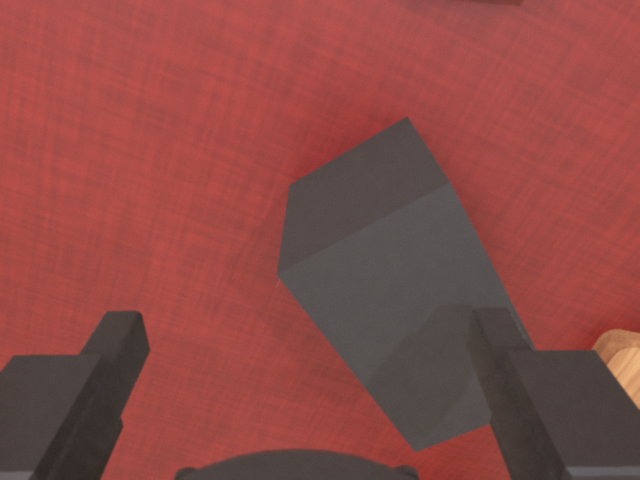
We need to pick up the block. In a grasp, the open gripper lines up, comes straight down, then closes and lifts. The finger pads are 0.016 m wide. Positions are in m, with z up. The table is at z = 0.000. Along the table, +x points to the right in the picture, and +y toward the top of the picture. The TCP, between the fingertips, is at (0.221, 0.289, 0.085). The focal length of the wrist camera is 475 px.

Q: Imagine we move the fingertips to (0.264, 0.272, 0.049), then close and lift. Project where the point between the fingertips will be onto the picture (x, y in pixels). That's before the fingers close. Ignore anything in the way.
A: (425, 304)

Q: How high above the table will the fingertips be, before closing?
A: 0.049 m

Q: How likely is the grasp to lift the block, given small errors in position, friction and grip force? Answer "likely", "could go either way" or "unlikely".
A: likely

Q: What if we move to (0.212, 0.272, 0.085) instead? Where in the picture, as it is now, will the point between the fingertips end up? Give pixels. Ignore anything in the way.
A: (281, 374)

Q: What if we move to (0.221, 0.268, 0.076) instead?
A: (308, 362)

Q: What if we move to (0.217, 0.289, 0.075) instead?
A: (297, 307)

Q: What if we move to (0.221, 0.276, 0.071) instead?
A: (308, 332)
